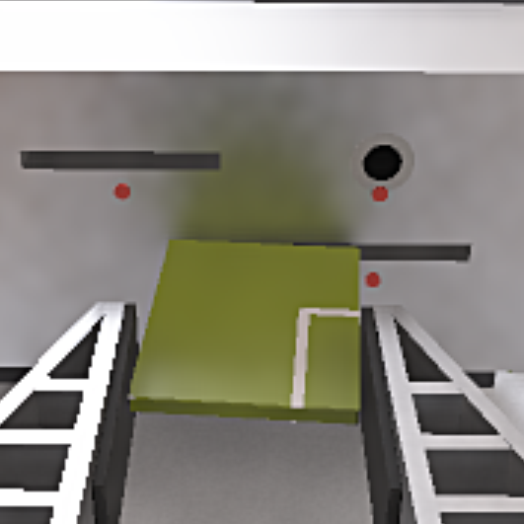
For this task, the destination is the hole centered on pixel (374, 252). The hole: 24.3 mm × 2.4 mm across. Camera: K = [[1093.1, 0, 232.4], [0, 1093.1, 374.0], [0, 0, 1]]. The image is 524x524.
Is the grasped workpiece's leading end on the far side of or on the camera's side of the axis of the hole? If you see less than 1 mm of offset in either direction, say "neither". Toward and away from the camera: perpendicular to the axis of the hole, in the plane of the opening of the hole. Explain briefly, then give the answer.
Leading end at (263, 249), hole at (374, 252)
Gap along the axis ≈ 1.1 mm
Pushed straight in, it lands at (263, 245)
Its miss has a component of 18.2 px towards the camera
Scale that way ≈ 6.91 px/mm
Offset = 18.2 / 6.91 = 2.6 mm
So: camera's side

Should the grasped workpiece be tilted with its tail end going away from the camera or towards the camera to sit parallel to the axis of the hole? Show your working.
Leading end at (263, 249)
30 mm back along its center line: (243, 399)
If it were straight, that would be at (265, 388)
The difference has a component of 10.0 px away from the camera
At about 7.74 px/mm, that's 10.0 / 7.74 = 1.3 mm
Its tail end leans asin(1.3 / 30) = 2° that way, so its leading end points towards the camera
So: towards

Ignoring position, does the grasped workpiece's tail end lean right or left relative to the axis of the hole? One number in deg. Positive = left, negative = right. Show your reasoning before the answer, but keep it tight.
Leading end at (263, 249)
30 mm back along its center line: (243, 399)
If it were straight, that would be at (265, 388)
The difference has a component of 23.1 px left
At about 9.52 px/mm, that's 23.1 / 9.52 = 2.4 mm
Its tail end leans asin(2.4 / 30) = 5° that way, so its leading end points right
So: 5
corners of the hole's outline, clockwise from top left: (279, 242), (471, 244), (469, 261), (279, 259)
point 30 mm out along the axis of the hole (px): (400, 389)
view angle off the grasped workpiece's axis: 32°
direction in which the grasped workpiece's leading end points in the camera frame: [0.09, -0.61, 0.78]
